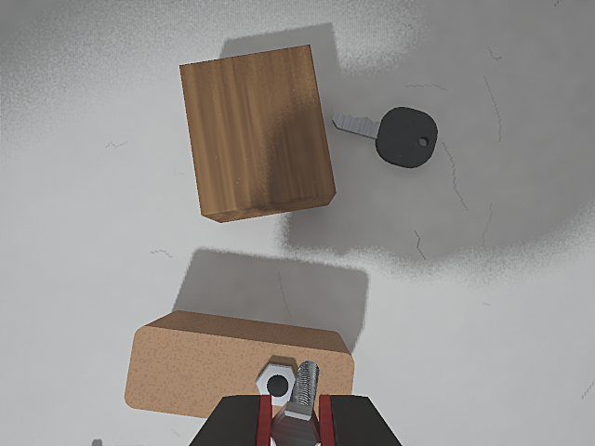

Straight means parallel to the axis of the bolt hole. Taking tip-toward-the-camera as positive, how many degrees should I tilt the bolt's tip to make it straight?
-7 degrees
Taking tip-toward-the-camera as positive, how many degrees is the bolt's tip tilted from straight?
7 degrees
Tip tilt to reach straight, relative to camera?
7° away from the camera.
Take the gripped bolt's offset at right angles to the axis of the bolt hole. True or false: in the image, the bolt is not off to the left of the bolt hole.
True
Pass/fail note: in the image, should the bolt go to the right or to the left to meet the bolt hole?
To the left
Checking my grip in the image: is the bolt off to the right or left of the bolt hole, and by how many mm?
Right, 9.0 mm
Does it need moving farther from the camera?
Yes.
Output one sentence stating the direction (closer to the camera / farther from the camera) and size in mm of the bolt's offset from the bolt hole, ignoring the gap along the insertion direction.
The bolt is 7.4 mm closer to the camera.
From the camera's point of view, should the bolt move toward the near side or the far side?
Toward the far side.
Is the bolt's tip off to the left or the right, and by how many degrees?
The right, 8°
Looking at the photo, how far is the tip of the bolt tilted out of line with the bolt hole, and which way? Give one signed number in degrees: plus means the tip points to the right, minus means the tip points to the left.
8°
